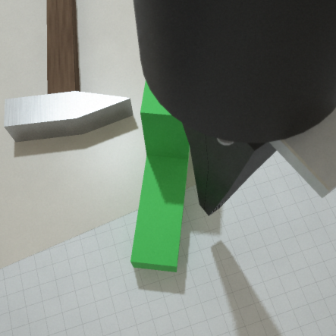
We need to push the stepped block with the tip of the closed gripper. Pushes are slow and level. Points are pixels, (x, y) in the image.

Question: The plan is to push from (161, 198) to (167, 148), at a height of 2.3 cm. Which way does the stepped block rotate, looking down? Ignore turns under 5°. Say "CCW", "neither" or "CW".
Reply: neither
